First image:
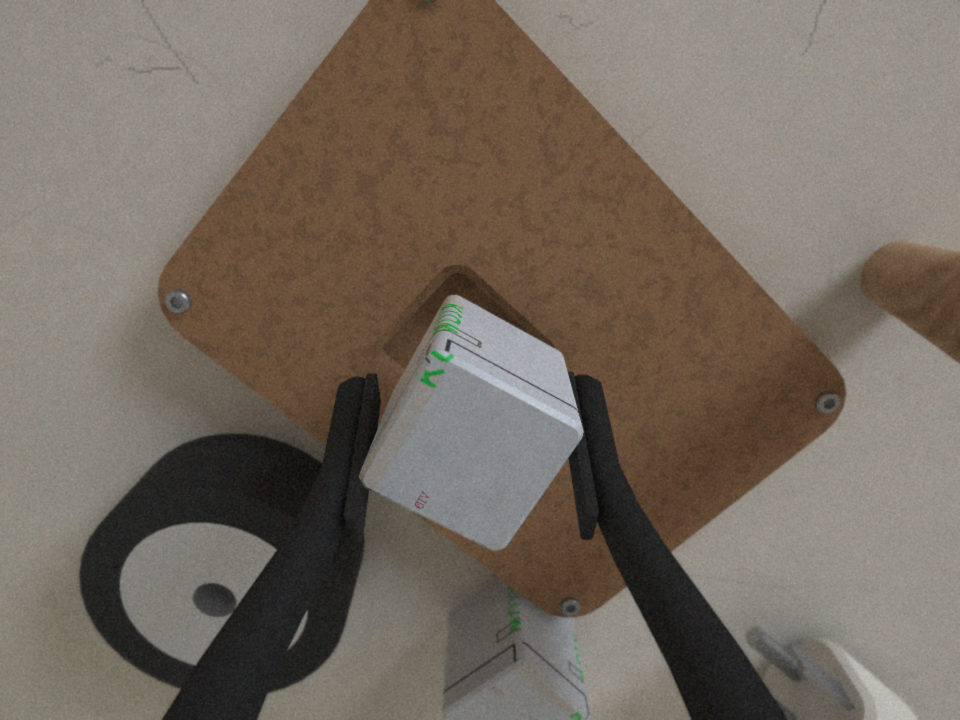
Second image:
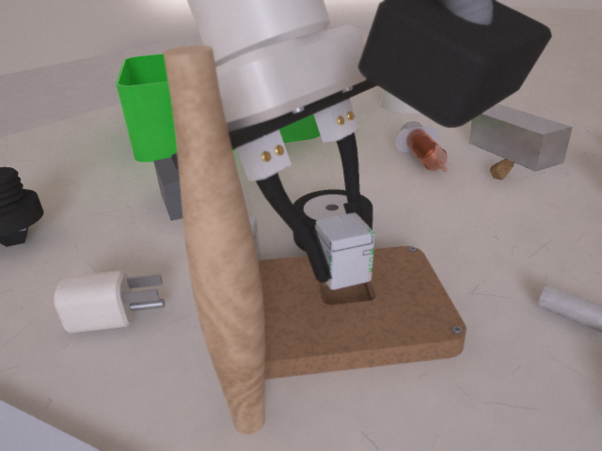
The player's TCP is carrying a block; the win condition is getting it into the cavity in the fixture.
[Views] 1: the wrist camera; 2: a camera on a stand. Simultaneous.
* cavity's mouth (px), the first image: [460, 358]
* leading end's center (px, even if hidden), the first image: [476, 377]
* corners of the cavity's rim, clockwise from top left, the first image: [456, 270], [550, 355], [464, 438], [370, 361]
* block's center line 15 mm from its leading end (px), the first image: [473, 414]
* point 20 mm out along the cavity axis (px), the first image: [457, 404]
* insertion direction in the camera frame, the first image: [0.00, -0.37, 0.93]
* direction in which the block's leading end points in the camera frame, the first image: [0.03, -0.34, 0.94]
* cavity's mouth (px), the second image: [345, 286]
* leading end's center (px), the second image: [342, 273]
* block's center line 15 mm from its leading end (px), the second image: [343, 249]
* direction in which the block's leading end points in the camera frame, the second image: [0.01, 0.87, 0.50]
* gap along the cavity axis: 10.1 mm
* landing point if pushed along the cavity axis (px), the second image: [343, 289]
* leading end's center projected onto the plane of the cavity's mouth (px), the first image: [476, 355]
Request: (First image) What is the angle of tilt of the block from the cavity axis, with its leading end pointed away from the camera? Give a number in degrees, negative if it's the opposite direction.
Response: 1
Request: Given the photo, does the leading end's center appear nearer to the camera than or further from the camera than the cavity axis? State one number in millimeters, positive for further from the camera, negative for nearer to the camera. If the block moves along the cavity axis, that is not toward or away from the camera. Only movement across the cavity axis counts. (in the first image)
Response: -0.6
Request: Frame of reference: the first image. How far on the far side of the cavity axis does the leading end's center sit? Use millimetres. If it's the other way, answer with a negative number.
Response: -0.6
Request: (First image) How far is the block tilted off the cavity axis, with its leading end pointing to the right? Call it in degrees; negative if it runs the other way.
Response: 2
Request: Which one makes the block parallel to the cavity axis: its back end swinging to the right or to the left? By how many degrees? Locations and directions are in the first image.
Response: right, 2°
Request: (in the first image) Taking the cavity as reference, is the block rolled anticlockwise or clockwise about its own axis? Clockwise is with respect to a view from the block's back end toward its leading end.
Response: anticlockwise
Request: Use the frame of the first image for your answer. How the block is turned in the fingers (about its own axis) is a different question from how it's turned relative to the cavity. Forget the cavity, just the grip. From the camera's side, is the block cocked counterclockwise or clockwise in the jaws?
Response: clockwise
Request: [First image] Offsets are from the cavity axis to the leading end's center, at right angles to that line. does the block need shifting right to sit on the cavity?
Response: no
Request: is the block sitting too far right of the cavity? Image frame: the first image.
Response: yes
